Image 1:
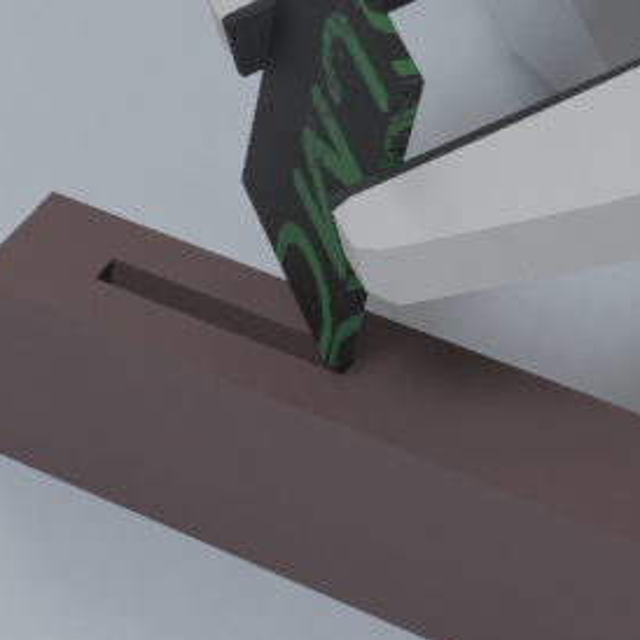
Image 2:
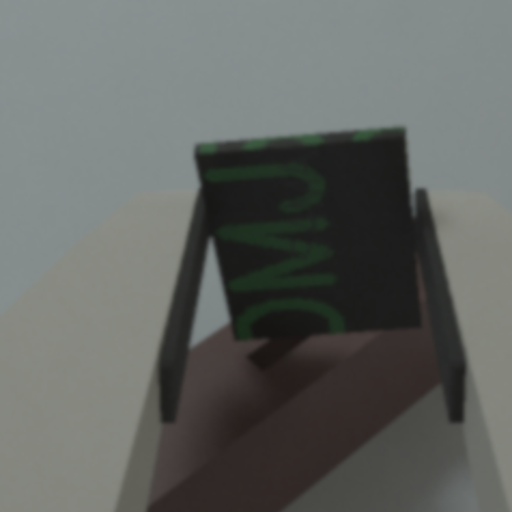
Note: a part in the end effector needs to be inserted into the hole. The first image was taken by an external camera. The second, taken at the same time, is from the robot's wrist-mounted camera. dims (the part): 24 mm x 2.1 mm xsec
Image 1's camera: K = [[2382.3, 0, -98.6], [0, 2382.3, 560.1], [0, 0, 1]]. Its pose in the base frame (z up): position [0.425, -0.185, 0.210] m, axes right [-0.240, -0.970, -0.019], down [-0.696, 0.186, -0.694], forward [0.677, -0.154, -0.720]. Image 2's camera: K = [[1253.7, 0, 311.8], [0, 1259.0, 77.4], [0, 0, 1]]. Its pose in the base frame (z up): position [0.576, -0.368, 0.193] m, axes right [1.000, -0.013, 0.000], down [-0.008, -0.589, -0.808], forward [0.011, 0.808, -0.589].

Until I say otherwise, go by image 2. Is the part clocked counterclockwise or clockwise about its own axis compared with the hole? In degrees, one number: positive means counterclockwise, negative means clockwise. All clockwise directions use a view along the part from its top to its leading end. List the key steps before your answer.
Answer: Across its leading end, its midline runs from [234, 336] to [421, 322]
Matched to the hole, that would run from [258, 386] to [392, 276]
So it's rolled about 43° clockwise
=> -43
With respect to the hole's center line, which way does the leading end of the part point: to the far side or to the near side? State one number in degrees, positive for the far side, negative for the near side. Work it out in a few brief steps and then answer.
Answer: Leading end at [327, 329]
30 mm back along its center line: [301, 153]
If it were straight, that would be at [329, 146]
The difference has a component of 5.5 px to the near side
At about 5.63 px/mm, that's 5.5 / 5.63 = 1.0 mm
Its top leans asin(1.0 / 30) = 2° that way, so its leading end points to the far side
=> 2
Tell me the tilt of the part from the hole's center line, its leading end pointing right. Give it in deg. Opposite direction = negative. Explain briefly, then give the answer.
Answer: Leading end at [327, 329]
30 mm back along its center line: [301, 153]
If it were straight, that would be at [329, 146]
The difference has a component of 28.4 px left
At about 8.82 px/mm, that's 28.4 / 8.82 = 3.2 mm
Its top leans asin(3.2 / 30) = 6° that way, so its leading end points right
=> 6
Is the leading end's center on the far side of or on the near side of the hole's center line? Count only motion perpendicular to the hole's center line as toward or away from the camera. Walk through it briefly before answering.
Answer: Image 2: leading end at [327, 329], hole at [325, 313]
Image 1: leading end at [293, 270], hole at [224, 315]
Let g be the gap along the axis, d the offset away from image 2's camera, and s the offset to the right in image 2
s ≈ 0.4 mm
In image 2 it looks -2.0 mm out along the axis: 0.69 g + 0.73 d = -2.0
In image 1 it looks 4.5 mm out along the axis: 0.77 g - 0.23 d + 0.6 s = 4.5
Solving: g = 3.7 mm, d = -6.2 mm
=> near side
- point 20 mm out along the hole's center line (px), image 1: [243, 134]
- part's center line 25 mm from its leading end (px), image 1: [343, 52]
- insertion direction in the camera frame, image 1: [0.02, 0.69, 0.72]
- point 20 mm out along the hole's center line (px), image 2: [326, 200]
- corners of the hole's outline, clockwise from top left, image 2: [244, 356], [381, 260], [399, 273], [262, 371]
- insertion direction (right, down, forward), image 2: [0.00, 0.81, 0.59]
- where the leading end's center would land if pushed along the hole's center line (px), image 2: [327, 349]
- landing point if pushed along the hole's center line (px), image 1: [289, 302]
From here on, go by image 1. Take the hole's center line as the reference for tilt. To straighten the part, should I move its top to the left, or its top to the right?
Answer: Top to the left
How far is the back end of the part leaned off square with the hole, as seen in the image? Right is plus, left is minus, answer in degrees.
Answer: 4°
